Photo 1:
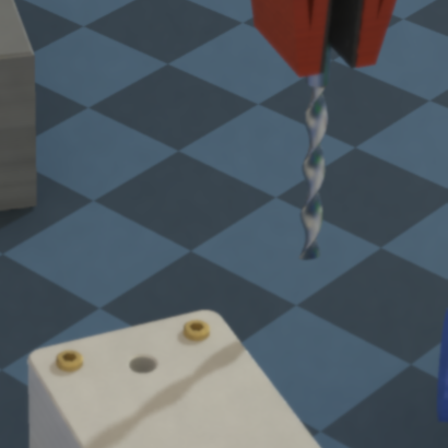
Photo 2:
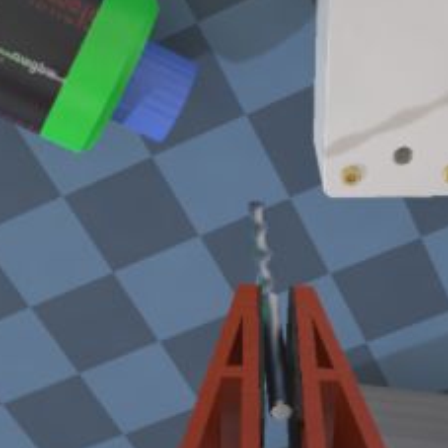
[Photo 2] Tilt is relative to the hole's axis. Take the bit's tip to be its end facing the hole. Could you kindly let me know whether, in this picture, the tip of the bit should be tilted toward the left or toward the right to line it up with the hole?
The tip should be tilted toward the right.

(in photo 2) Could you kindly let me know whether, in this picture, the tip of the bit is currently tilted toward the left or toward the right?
The tip is tilted toward the left.

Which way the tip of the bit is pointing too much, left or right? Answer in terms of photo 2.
It points too much to the left.

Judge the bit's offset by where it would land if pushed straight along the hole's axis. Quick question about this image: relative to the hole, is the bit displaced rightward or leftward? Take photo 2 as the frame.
It's displaced leftward.
